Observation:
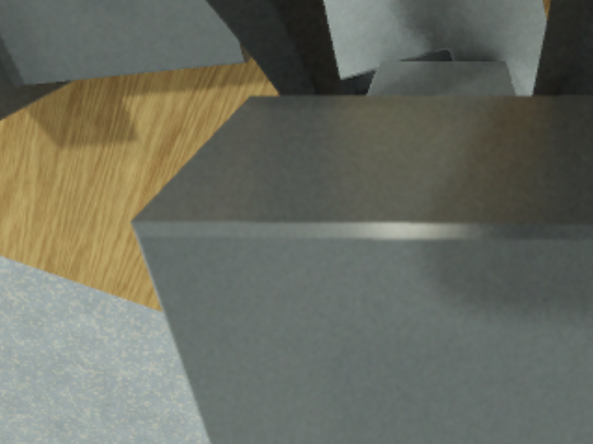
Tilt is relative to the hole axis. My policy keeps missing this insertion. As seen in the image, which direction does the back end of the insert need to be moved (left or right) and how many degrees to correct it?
Right, 2 degrees
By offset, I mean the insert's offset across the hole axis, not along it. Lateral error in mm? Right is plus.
15 mm
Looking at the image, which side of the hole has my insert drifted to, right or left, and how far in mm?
Right, 15 mm
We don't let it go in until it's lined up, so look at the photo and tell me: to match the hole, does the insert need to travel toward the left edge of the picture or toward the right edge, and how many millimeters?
Toward the left edge, 15 mm
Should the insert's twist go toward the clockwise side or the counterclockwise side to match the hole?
counterclockwise
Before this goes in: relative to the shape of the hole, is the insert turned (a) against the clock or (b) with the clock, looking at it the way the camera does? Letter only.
b
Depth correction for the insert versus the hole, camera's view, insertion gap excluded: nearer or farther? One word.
farther
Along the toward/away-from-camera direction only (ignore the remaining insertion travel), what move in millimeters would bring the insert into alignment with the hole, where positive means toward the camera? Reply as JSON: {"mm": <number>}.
{"mm": -4}
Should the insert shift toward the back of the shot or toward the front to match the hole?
Toward the back
